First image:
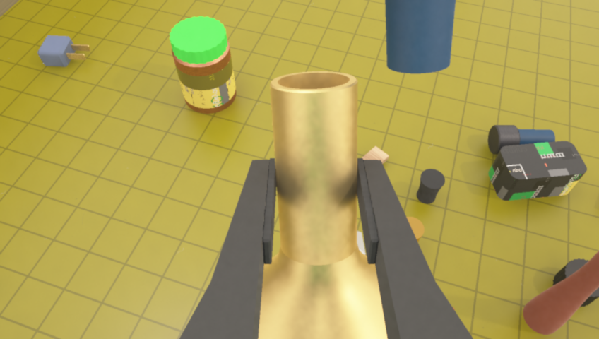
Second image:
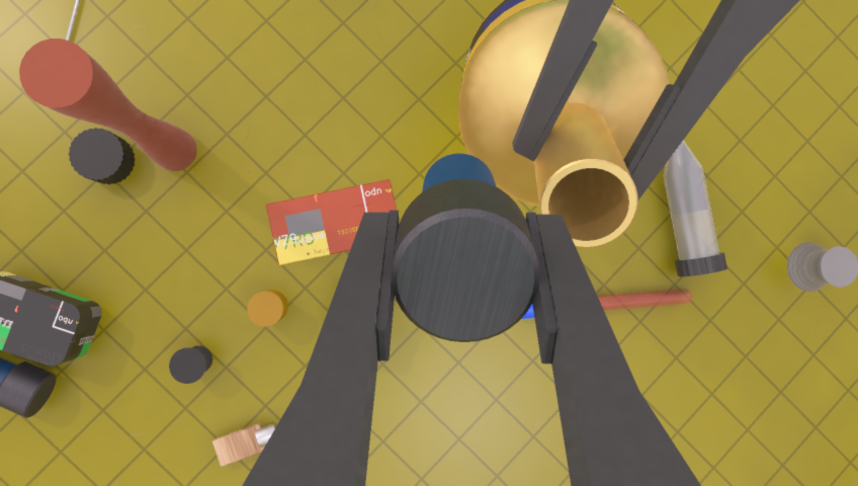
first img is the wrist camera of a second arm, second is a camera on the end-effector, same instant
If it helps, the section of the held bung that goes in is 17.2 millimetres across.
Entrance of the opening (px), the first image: [313, 80]
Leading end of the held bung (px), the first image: [417, 64]
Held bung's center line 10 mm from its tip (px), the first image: [419, 25]
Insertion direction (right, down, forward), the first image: [0.04, 0.92, 0.40]
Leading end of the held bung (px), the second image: [458, 188]
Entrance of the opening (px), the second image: [588, 205]
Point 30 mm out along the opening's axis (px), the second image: [606, 270]
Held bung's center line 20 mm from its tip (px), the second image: [461, 220]
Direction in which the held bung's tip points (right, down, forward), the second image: [0.02, -0.39, 0.92]
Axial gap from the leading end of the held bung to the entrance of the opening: 0.9 mm
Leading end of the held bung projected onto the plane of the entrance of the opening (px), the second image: [459, 186]
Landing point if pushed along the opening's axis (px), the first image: [417, 67]

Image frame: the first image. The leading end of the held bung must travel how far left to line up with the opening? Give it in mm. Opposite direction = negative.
26.2

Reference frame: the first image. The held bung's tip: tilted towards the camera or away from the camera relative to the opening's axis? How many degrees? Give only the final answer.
5° away

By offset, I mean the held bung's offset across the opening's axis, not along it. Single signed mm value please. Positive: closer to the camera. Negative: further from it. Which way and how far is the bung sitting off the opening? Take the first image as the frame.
-12.9

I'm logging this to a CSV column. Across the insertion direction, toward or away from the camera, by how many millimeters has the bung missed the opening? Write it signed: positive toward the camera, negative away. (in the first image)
-12.9

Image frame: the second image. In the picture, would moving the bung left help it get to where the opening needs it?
No

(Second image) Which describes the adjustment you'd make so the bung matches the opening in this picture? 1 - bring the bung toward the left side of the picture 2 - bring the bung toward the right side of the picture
2
